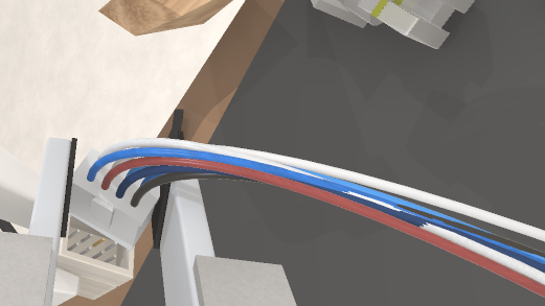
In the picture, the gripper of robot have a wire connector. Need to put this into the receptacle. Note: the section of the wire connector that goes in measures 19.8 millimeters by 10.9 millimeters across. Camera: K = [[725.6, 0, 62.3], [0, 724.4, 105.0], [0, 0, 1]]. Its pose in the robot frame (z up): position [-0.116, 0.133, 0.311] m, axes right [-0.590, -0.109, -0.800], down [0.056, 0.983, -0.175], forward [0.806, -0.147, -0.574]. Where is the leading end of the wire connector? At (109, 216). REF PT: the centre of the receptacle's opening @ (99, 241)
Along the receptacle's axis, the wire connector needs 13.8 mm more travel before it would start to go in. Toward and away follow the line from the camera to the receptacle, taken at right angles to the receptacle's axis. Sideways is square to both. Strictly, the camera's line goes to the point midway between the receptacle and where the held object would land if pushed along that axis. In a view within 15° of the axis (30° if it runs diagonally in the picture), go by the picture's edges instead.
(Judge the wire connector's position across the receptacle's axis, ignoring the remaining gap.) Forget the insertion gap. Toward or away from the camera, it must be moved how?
Away from the camera
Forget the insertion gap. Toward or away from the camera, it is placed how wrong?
Too much toward the camera
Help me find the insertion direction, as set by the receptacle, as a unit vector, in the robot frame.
[0.90, 0.41, -0.14]
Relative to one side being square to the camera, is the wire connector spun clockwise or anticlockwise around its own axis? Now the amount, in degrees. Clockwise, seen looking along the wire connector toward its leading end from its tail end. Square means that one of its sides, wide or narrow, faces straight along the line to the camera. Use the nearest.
19° clockwise
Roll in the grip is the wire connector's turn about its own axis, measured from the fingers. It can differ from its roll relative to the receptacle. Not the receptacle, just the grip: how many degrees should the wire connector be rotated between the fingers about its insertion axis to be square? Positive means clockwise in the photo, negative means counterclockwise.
-26°
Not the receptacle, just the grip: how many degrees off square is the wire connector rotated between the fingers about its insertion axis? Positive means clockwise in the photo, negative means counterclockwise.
26°
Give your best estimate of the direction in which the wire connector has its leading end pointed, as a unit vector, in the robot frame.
[0.72, 0.44, -0.54]
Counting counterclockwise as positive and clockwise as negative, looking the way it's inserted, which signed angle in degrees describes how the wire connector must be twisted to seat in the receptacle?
26°
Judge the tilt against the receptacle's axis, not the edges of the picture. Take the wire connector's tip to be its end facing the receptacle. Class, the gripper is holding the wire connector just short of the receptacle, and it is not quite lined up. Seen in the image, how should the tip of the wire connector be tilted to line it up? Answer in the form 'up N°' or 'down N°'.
up 17°
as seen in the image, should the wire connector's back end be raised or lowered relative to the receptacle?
it should be lowered.
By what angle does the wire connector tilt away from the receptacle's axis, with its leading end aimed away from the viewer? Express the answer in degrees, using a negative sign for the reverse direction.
19
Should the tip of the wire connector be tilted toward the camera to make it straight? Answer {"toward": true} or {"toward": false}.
{"toward": true}
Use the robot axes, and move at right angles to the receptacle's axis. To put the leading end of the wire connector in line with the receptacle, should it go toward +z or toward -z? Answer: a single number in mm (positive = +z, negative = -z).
-5
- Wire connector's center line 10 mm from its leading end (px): (112, 200)
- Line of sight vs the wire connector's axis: 26°
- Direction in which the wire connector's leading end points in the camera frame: [-0.05, 0.56, 0.83]
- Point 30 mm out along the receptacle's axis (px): (158, 202)
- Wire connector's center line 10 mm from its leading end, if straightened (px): (128, 203)
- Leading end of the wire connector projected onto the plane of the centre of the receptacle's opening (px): (84, 234)
